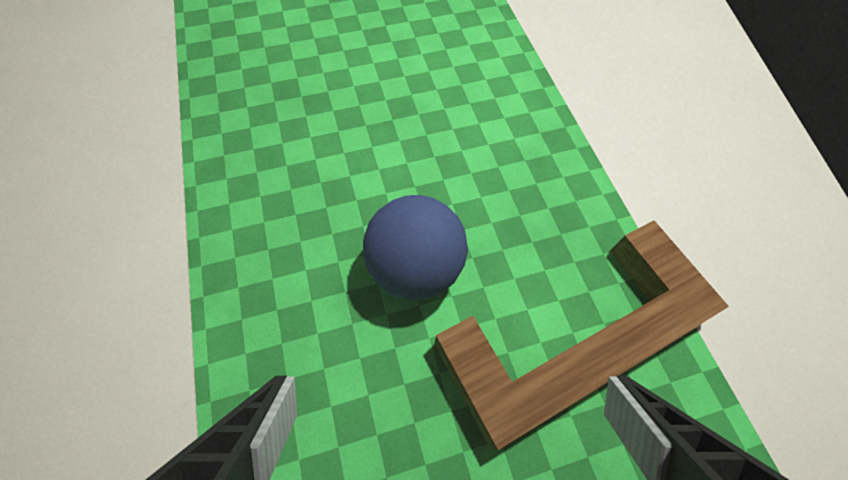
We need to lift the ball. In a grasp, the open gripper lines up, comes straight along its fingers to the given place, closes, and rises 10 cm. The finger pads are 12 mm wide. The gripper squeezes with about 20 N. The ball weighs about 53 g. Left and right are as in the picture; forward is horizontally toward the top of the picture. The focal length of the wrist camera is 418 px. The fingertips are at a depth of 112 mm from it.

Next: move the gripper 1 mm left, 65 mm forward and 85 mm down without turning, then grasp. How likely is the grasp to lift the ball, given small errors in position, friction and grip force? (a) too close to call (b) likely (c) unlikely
c
